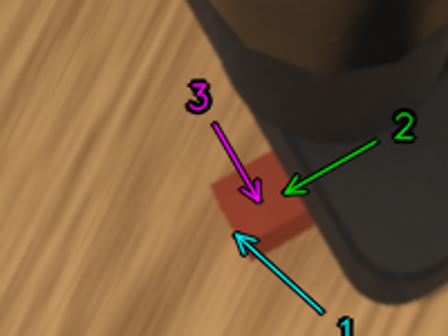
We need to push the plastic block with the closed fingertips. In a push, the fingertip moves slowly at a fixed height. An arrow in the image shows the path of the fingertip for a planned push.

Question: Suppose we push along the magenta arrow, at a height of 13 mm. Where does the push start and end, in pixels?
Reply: From (214, 124) to (258, 200)

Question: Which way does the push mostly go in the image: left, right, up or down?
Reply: down

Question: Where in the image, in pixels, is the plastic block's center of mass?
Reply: (263, 207)

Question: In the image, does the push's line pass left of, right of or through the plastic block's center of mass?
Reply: Through it

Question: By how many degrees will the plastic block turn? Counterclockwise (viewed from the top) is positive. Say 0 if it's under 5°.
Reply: 0
